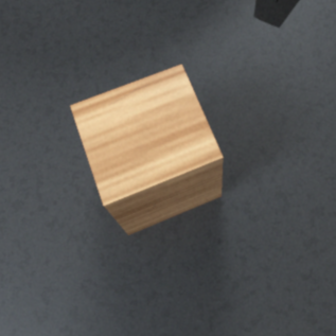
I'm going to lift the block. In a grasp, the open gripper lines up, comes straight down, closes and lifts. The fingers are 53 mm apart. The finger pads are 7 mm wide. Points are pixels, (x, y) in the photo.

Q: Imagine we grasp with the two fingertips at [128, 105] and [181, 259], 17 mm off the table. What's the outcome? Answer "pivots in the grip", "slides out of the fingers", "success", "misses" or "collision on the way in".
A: success
